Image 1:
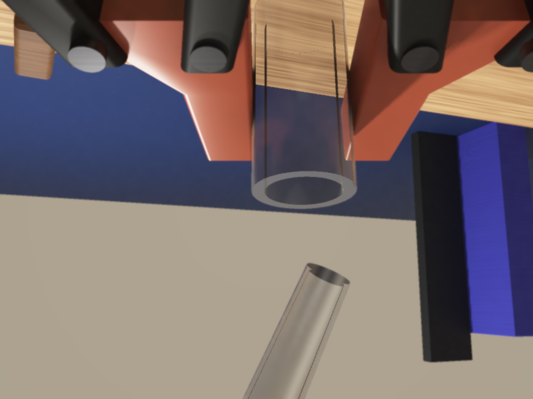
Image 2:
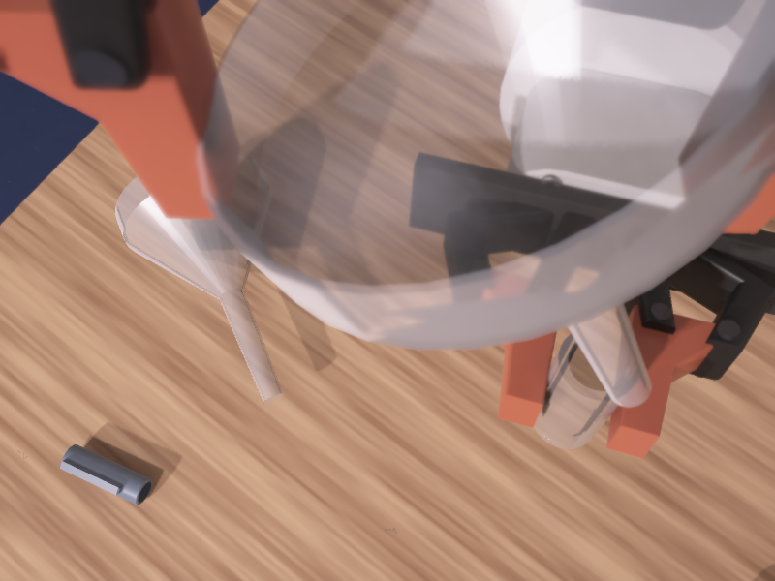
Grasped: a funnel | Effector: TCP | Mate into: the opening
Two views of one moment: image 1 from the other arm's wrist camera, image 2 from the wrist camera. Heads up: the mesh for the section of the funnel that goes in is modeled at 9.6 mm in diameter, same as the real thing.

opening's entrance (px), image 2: [598, 362]
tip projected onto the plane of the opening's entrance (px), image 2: [613, 407]

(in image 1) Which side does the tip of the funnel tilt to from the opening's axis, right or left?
right

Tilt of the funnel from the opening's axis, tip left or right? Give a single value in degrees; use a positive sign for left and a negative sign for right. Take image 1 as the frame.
-25
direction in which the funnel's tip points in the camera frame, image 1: [0.43, -0.87, 0.26]
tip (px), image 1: [328, 273]
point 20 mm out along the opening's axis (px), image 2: [625, 319]

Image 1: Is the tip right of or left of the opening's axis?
right

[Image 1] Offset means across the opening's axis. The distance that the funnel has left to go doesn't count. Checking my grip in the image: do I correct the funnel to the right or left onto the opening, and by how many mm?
Left, 3 mm

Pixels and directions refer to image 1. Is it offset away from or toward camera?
Away

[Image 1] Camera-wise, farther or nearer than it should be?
Farther
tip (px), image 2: [629, 387]
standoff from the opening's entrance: 11 mm
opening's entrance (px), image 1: [303, 191]
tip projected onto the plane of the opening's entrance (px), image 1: [325, 209]
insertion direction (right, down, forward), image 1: [0.00, -0.94, 0.34]
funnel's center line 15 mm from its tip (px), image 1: [290, 360]
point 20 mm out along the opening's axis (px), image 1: [307, 323]
